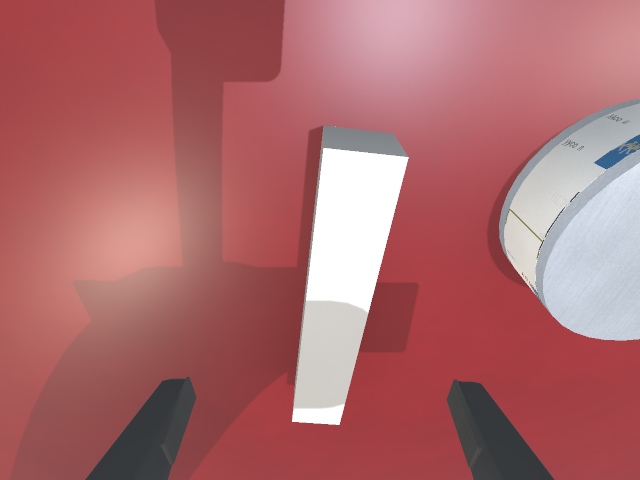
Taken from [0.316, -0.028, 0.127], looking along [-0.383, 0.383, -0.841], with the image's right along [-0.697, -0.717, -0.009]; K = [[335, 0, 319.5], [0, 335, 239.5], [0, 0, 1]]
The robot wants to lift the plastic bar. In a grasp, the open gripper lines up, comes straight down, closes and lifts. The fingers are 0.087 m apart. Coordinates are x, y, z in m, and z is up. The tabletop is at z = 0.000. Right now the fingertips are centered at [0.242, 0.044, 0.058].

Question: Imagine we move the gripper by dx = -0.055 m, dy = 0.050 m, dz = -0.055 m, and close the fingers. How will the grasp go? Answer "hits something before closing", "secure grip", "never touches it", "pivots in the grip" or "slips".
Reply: secure grip

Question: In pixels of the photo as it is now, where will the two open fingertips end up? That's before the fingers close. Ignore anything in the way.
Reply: [253, 379] and [398, 380]

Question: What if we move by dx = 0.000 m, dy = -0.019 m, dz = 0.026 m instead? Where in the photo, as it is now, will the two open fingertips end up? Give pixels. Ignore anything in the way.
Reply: [202, 450] and [547, 453]

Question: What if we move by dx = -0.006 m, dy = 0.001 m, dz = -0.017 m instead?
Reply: [219, 355] and [442, 357]

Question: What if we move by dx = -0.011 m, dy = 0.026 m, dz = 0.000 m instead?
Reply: [179, 428] and [406, 430]

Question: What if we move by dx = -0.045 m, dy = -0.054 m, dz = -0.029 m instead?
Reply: [388, 313] and [604, 315]
